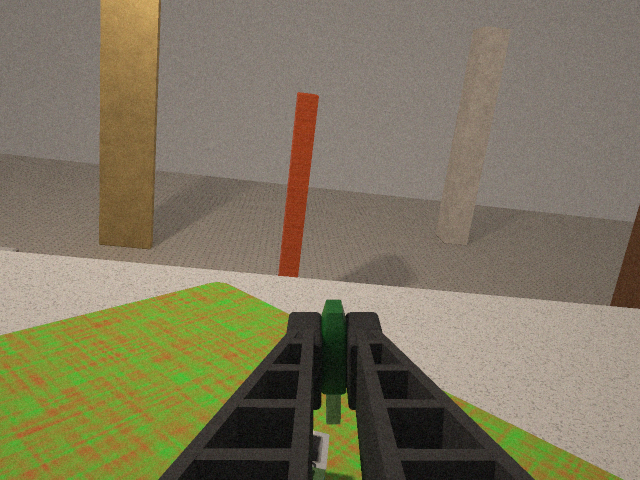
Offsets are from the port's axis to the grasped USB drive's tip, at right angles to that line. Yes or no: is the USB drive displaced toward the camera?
No
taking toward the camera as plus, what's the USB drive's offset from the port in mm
-1 mm
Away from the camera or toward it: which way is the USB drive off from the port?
away
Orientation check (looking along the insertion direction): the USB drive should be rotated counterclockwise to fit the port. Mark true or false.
False
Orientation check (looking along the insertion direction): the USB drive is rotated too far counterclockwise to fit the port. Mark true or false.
True
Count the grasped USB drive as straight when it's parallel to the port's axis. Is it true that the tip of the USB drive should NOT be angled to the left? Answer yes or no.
no
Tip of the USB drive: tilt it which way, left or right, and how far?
12° to the left
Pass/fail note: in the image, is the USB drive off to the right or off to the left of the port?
Off to the right
